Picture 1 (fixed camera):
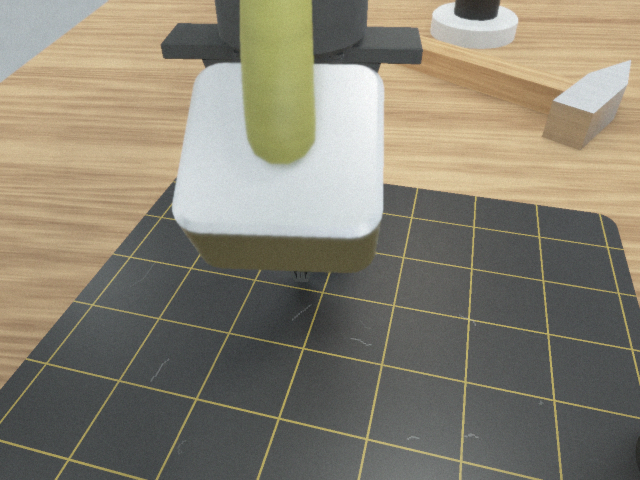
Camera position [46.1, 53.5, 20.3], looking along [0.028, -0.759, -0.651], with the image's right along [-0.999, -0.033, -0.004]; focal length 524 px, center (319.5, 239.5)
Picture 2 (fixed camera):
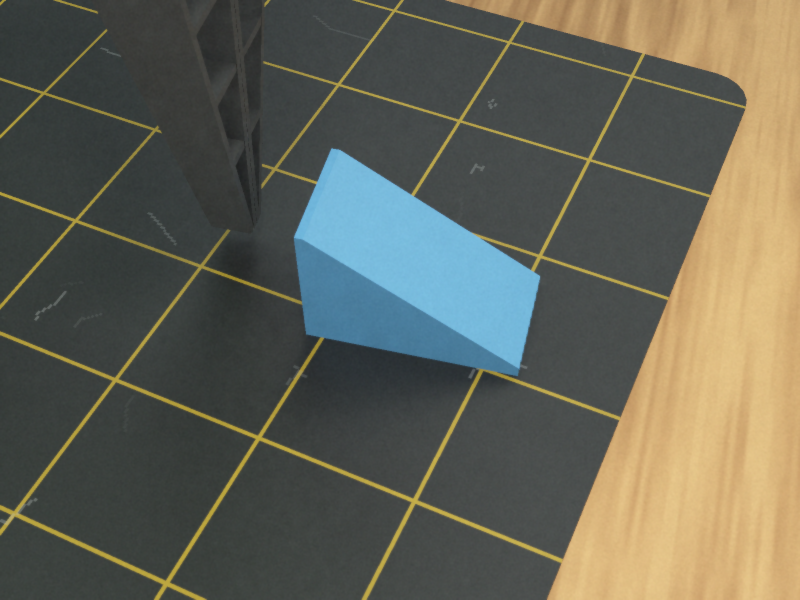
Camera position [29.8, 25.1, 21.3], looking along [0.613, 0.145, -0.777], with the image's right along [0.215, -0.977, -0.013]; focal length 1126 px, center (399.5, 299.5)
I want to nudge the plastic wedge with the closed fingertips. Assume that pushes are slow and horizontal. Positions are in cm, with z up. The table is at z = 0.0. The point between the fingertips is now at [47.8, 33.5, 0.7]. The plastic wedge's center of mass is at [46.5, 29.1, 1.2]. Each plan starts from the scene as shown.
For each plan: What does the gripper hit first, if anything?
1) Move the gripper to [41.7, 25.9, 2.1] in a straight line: The plastic wedge
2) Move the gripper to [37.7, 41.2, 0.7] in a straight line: Nothing
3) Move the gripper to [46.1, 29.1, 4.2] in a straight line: The plastic wedge
